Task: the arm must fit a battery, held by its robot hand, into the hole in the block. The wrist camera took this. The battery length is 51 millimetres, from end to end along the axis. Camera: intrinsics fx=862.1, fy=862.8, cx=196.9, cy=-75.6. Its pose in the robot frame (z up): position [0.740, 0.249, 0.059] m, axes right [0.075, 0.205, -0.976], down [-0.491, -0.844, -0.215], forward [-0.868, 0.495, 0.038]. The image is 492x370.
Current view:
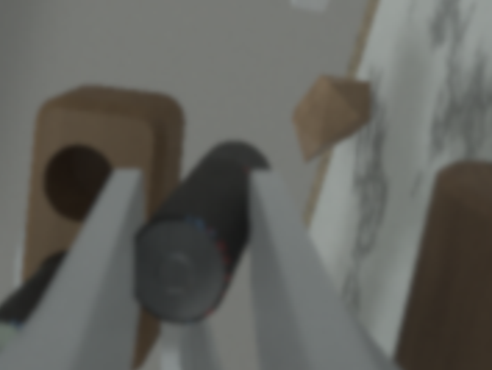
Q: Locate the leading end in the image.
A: (235, 177)
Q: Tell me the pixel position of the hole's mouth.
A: (79, 183)
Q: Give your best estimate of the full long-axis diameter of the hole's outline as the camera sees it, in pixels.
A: 79 px
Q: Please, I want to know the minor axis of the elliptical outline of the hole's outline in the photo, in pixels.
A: 73 px
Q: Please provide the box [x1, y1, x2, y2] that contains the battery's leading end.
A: [198, 139, 273, 216]
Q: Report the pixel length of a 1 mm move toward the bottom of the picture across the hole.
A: 5.1
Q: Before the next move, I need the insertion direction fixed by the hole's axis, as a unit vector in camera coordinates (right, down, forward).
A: [0.20, 0.04, 0.98]
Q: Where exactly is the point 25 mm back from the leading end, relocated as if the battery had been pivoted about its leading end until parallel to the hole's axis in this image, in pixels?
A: (211, 216)
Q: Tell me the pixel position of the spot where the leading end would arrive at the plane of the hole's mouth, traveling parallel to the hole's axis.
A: (237, 175)
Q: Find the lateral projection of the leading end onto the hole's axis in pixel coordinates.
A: (76, 185)
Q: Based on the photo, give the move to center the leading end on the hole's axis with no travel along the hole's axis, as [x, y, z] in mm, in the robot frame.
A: [-9.2, -6.0, 29.7]
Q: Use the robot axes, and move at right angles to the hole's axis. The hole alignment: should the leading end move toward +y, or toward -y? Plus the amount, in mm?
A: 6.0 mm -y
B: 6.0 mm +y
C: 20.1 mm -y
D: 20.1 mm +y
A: A
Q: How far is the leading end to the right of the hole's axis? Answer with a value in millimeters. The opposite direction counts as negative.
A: 31.5
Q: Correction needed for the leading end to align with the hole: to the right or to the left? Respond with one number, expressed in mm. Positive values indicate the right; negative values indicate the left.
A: -31.5
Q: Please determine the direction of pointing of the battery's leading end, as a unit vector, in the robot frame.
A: [-0.86, 0.49, -0.17]
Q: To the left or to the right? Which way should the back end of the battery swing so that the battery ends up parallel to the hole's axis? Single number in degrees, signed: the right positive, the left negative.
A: 0
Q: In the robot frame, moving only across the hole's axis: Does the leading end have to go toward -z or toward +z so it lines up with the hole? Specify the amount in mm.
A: +z, 29.7 mm
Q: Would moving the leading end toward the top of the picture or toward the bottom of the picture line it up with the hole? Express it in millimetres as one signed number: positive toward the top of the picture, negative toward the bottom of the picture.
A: -3.0
